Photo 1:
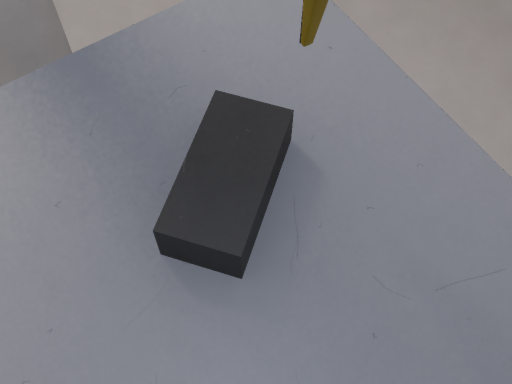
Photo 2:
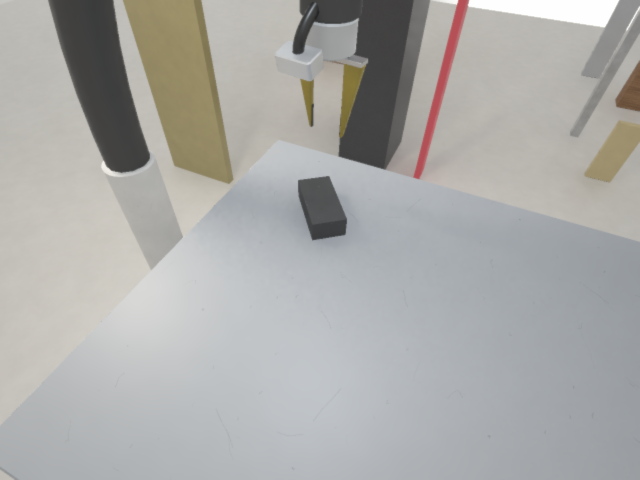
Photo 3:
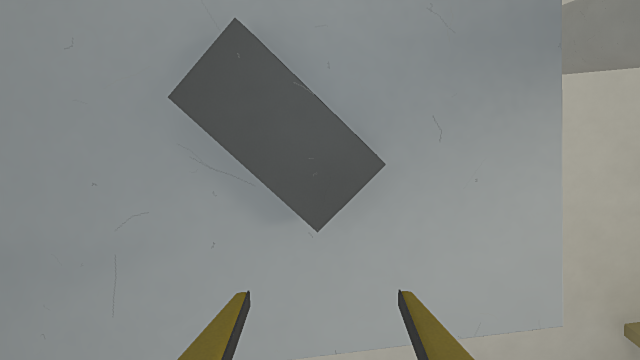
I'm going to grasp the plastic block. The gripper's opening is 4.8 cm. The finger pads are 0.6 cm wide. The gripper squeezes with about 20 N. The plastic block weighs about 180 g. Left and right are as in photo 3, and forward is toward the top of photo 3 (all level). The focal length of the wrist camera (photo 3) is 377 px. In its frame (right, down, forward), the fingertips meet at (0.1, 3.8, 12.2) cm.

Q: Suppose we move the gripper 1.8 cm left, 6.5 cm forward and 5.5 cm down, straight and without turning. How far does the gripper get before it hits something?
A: All the way

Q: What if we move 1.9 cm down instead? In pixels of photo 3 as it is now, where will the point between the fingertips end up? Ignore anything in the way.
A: (323, 271)

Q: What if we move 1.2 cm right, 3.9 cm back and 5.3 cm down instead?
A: (349, 314)

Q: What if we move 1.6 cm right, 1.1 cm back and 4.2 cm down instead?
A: (360, 270)

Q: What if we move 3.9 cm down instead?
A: (323, 249)
